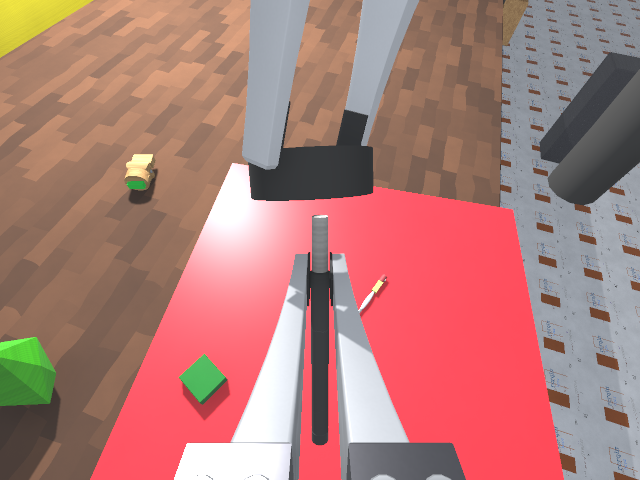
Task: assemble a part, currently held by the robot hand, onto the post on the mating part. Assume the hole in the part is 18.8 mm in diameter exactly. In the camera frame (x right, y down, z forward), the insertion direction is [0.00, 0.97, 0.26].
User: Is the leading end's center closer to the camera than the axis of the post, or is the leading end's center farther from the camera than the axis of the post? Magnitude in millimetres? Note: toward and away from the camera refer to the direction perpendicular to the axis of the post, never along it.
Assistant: Hard to tell from this view: somewhere between 3.0 mm closer and 7.0 mm farther. A closer look or another angle would help.

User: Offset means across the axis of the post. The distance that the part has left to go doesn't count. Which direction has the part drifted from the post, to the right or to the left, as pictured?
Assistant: It has drifted to the left.

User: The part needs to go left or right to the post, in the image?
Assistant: Right

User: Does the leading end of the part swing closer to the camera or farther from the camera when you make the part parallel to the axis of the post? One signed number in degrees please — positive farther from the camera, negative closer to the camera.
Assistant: 4

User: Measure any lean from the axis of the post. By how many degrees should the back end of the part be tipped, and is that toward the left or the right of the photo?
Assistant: 3°, toward the right.
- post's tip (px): (320, 216)
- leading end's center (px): (312, 195)
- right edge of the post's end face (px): (328, 216)
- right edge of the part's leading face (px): (372, 192)
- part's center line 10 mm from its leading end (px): (311, 170)
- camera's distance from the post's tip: 14.1 cm
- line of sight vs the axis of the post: 79°
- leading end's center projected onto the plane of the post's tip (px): (312, 216)
